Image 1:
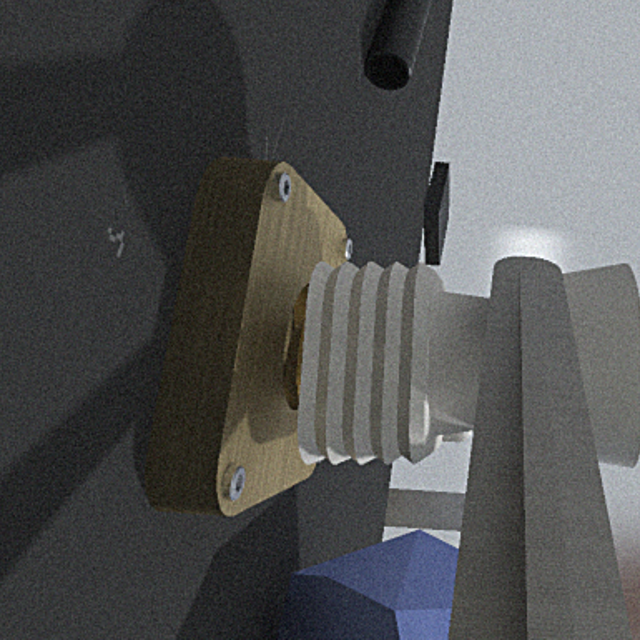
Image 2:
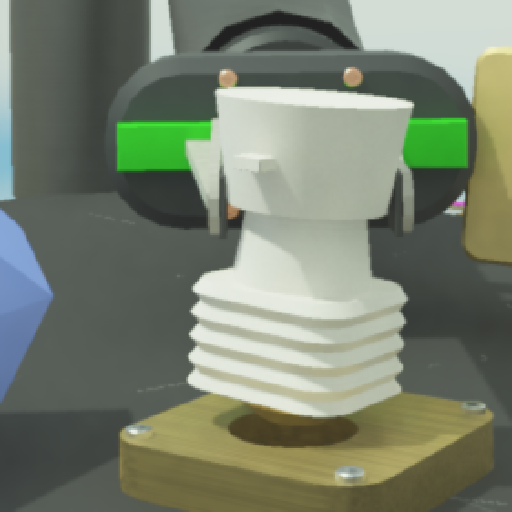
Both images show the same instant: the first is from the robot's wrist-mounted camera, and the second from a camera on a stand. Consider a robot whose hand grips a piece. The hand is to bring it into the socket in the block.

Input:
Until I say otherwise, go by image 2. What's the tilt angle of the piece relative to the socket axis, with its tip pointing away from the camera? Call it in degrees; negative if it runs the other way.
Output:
0.2

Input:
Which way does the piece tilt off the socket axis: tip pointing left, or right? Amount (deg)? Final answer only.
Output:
left, 4.4°

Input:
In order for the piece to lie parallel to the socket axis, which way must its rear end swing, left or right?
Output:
left

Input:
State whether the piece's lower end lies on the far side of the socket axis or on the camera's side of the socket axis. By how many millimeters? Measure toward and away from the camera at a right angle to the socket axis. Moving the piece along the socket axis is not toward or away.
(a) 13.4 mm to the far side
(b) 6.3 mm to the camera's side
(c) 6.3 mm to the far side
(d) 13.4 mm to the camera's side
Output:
c

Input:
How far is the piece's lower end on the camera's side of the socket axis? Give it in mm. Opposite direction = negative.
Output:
-6.3
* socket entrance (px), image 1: (305, 345)
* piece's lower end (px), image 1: (298, 361)
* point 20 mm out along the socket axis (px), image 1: (402, 352)
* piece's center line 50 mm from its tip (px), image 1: (552, 362)
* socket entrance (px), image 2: (292, 427)
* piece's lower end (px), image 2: (292, 415)
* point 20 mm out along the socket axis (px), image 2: (291, 328)
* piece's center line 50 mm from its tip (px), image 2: (309, 170)
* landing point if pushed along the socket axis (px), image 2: (292, 418)
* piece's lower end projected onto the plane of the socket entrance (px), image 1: (294, 361)
